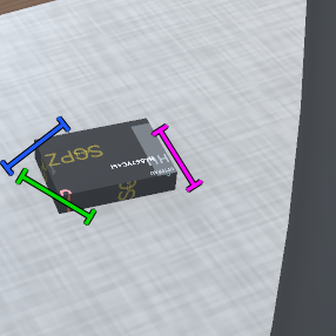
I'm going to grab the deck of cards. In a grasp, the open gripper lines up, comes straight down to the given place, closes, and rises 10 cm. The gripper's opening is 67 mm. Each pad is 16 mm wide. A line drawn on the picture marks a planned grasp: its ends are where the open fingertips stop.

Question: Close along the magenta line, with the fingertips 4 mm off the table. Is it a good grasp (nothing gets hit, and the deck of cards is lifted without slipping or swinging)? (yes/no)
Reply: no
